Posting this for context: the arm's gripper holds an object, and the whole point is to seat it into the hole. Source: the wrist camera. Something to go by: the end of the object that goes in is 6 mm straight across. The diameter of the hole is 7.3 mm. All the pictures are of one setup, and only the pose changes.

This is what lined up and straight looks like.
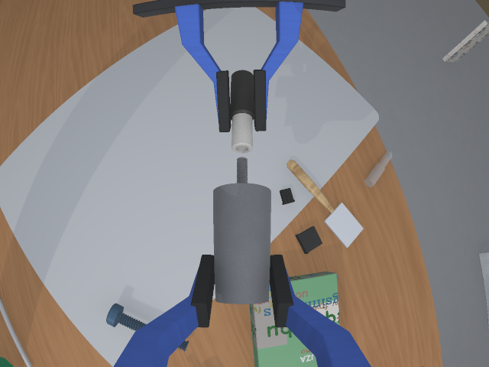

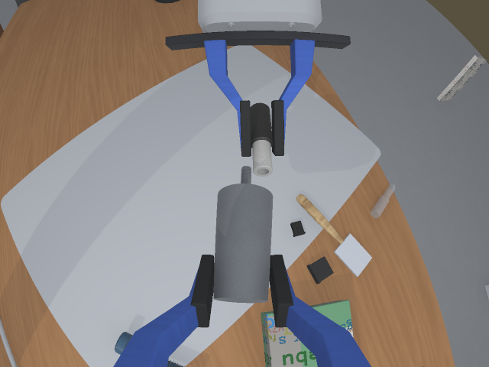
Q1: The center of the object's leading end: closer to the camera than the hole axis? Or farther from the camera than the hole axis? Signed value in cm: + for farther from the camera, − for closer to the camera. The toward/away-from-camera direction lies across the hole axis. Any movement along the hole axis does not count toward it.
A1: -0.58
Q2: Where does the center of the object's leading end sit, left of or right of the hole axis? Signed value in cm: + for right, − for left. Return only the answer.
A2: -0.98
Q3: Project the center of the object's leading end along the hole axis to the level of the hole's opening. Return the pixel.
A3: [246, 167]
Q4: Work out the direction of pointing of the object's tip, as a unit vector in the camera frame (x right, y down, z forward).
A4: [0.04, -0.86, 0.50]

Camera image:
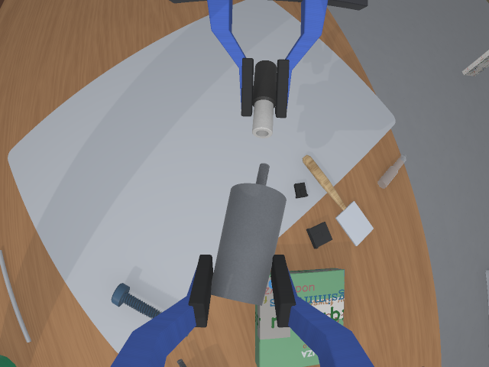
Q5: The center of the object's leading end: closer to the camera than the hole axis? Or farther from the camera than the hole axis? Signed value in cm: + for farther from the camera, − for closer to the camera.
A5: 0.52
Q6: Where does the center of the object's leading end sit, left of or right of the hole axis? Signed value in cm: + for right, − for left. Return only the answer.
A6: 0.25
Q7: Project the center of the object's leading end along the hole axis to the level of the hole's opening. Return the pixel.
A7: [266, 138]
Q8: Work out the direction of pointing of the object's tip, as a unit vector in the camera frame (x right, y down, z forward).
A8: [0.21, -0.89, 0.41]

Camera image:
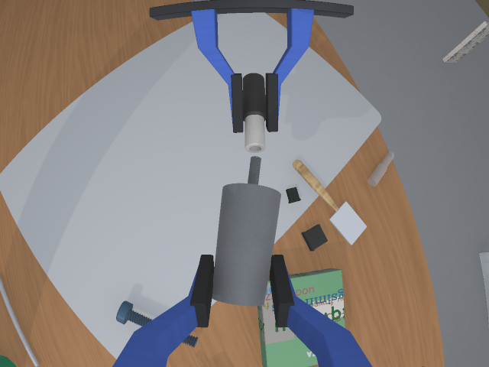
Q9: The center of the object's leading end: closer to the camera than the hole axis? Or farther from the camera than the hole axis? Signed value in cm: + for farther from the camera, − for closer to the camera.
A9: -0.87
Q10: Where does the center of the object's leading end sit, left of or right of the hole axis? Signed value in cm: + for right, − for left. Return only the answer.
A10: 0.03
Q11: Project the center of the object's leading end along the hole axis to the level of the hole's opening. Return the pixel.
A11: [255, 141]
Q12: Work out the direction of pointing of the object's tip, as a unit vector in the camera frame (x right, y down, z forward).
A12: [0.13, -0.95, 0.29]

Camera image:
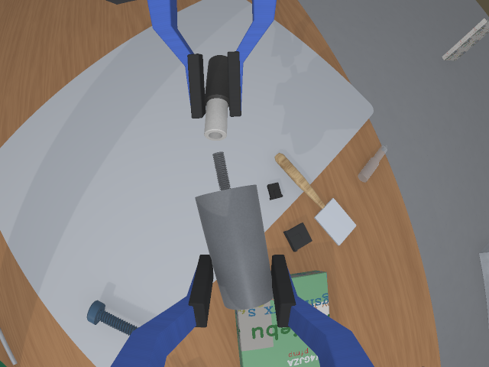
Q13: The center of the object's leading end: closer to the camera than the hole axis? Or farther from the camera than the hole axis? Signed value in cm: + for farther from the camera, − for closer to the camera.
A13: -0.30
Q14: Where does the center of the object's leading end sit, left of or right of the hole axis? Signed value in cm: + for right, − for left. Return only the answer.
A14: 0.18
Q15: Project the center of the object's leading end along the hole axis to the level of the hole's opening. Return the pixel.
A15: [219, 133]
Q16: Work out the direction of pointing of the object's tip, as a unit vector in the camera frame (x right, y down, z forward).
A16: [-0.21, -0.98, 0.07]

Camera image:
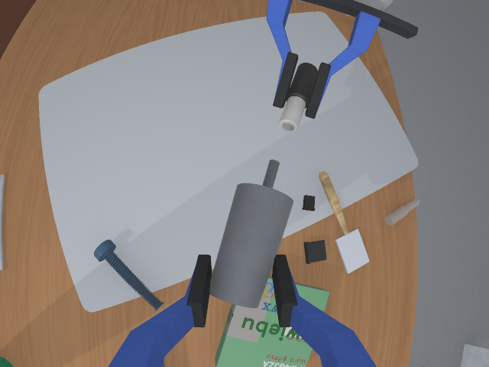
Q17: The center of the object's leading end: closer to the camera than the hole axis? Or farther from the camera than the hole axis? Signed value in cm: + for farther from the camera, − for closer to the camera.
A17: -0.12
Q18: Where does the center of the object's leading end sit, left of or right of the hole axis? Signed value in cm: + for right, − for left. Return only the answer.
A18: -0.03
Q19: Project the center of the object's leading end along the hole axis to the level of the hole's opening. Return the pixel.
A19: [287, 125]
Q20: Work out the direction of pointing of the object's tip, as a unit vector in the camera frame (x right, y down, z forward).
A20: [0.29, -0.91, 0.28]
